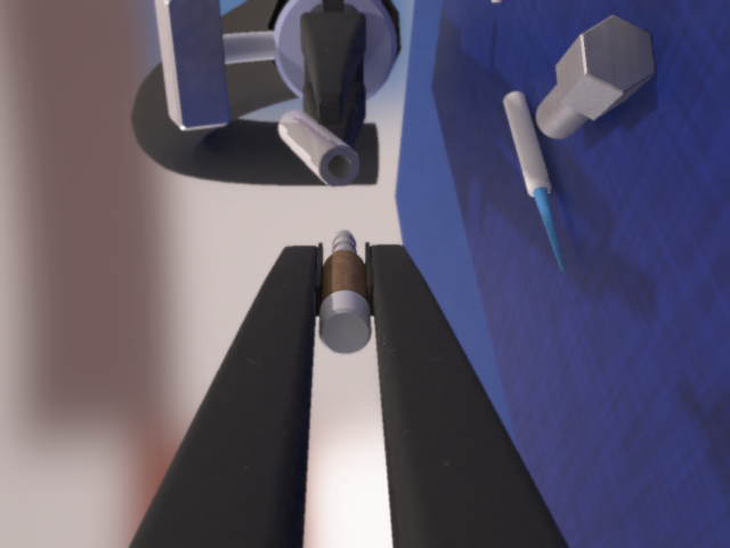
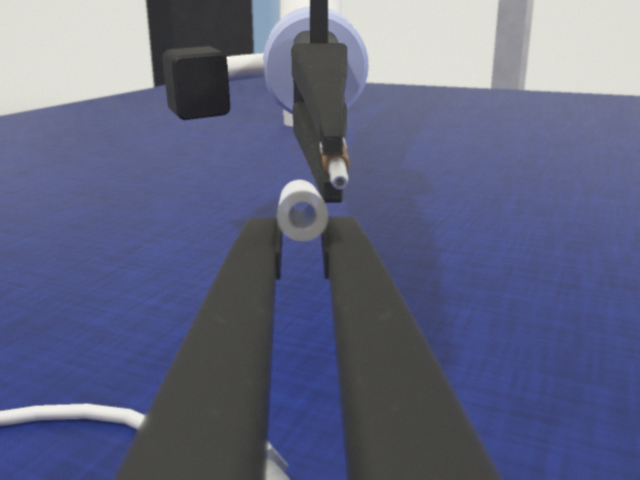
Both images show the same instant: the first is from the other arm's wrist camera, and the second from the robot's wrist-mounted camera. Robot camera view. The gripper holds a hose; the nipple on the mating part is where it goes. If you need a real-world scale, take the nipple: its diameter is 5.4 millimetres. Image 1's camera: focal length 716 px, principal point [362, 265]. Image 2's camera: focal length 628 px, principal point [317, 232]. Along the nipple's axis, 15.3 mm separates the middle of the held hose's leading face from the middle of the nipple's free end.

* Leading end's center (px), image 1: [339, 166]
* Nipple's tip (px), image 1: [344, 238]
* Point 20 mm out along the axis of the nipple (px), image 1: [343, 208]
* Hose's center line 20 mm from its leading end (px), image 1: [318, 147]
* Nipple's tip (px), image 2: [340, 182]
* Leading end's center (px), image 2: [299, 198]
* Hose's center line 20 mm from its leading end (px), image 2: [300, 205]
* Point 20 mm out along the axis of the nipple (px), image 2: [344, 207]
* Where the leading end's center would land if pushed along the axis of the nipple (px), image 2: [299, 180]
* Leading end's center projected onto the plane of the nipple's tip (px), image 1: [339, 186]

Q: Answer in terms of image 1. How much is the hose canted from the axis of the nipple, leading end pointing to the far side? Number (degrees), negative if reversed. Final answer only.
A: -1.0

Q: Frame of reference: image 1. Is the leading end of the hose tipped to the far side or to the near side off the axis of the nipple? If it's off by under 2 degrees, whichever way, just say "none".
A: none

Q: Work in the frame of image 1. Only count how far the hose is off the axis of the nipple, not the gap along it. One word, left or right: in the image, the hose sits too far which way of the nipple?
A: left

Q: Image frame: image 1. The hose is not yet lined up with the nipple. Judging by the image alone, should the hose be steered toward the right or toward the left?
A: Toward the right

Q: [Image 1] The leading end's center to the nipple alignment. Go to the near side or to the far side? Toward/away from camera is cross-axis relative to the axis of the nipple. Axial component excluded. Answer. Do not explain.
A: Far side

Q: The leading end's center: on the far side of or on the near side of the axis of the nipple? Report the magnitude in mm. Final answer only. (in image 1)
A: 12.1 mm to the near side

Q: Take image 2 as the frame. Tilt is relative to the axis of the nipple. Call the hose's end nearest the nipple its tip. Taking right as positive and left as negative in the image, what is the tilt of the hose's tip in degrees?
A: -2.3°

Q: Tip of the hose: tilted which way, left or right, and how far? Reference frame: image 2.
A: 2.3° to the left
